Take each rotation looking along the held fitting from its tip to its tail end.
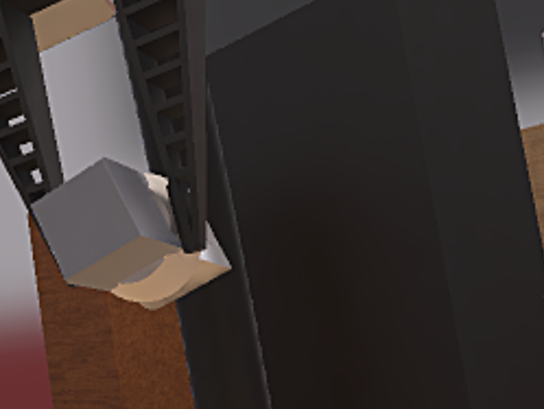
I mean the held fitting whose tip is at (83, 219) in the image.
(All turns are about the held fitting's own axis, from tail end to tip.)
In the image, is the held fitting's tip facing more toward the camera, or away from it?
toward
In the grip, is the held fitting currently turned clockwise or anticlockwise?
anticlockwise
